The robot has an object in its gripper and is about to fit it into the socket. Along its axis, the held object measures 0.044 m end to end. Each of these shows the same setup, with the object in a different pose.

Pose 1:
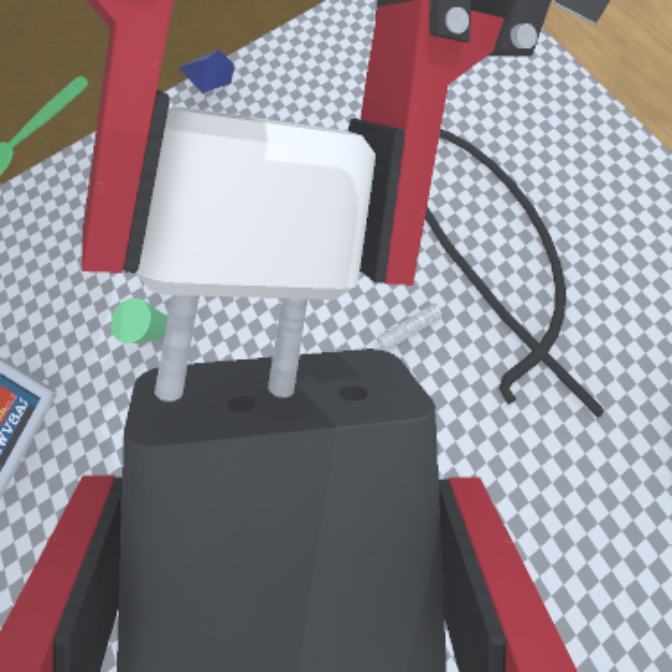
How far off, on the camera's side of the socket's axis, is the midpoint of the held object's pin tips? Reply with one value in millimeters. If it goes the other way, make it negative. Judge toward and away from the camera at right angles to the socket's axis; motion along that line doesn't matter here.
2.8
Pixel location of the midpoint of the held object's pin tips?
(226, 394)

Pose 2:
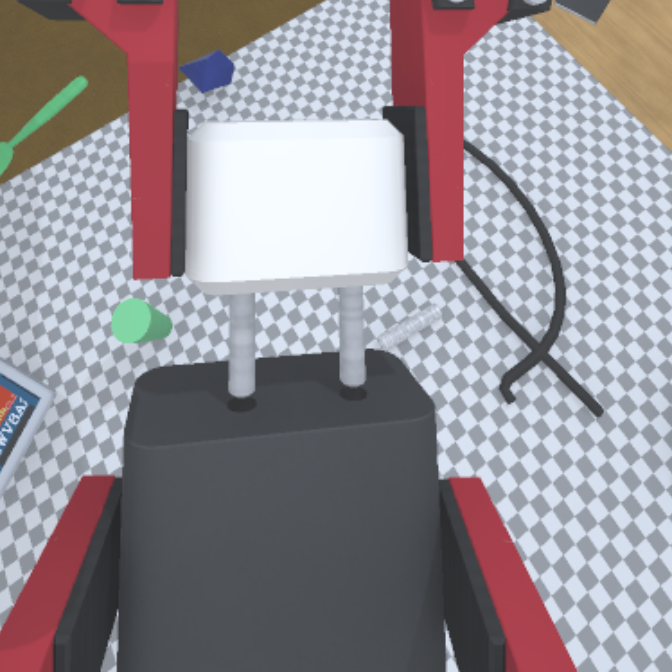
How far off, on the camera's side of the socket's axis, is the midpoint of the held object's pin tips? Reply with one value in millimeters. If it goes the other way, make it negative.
0.0
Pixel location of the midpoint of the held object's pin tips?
(298, 387)

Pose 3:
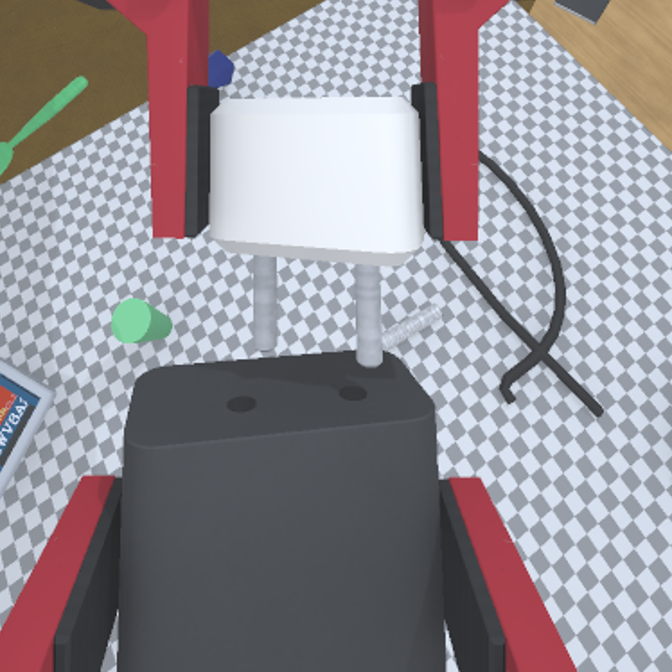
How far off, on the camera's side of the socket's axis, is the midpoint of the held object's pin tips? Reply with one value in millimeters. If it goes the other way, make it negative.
-2.4
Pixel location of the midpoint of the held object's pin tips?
(315, 355)

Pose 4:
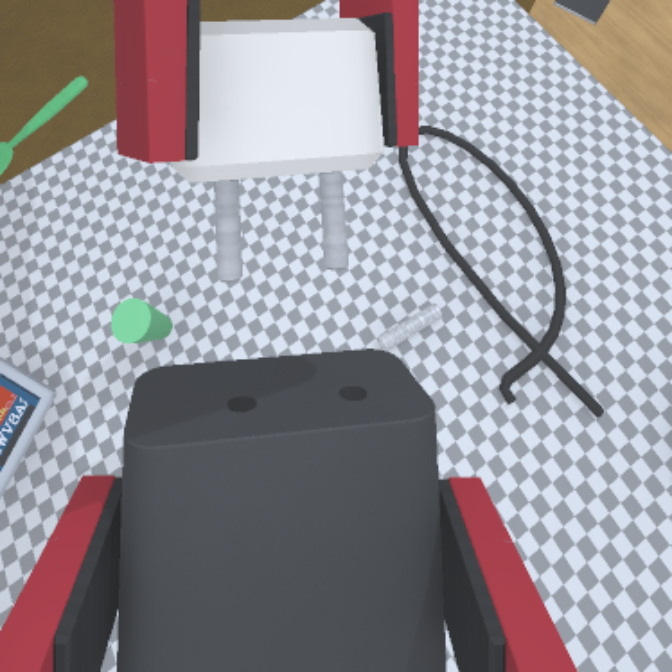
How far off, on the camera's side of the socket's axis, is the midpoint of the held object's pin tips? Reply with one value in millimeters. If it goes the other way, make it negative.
-1.3
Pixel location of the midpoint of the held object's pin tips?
(284, 273)

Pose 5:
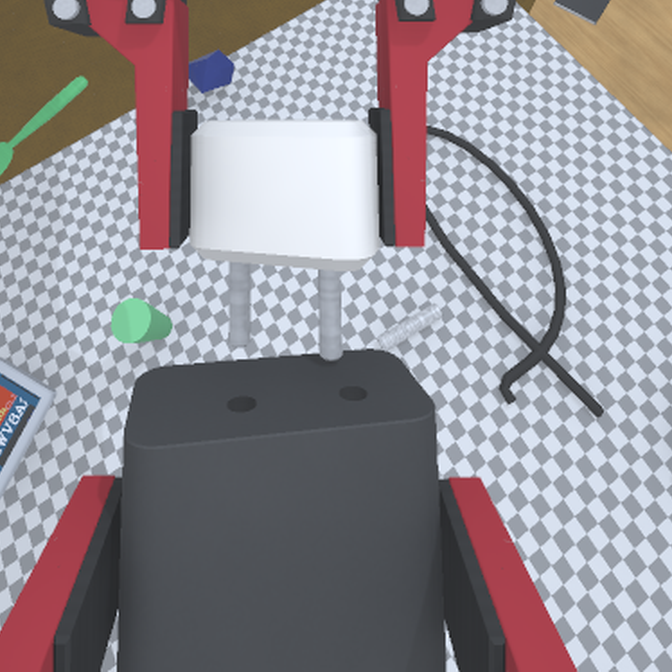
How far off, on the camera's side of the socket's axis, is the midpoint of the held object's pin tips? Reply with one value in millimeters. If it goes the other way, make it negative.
-15.7
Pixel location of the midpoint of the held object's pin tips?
(284, 350)

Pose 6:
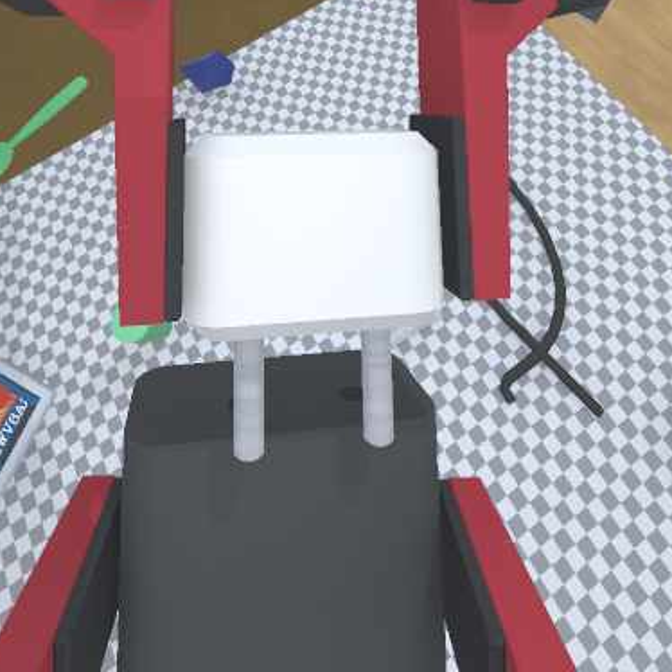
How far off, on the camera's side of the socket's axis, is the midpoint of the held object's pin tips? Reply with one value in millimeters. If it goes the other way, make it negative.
14.3
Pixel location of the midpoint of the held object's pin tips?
(315, 447)

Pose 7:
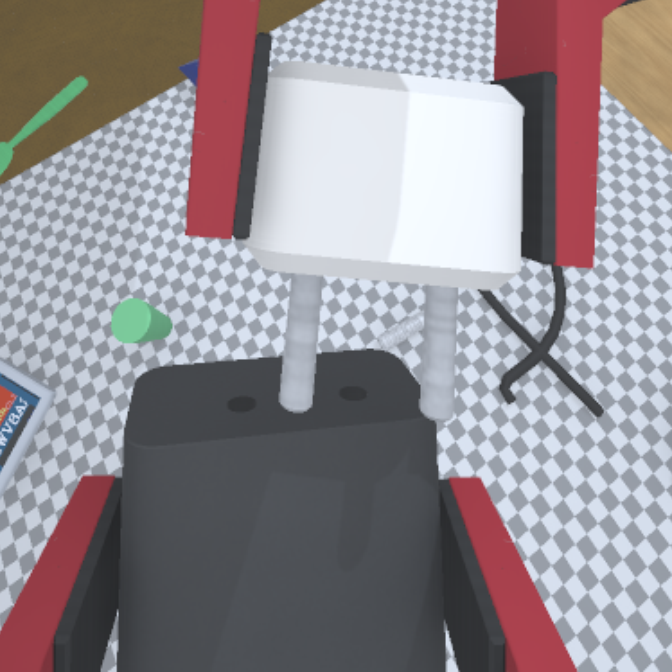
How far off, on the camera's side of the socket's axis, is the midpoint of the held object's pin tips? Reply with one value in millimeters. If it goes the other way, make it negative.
21.7
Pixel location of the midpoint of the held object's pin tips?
(366, 411)
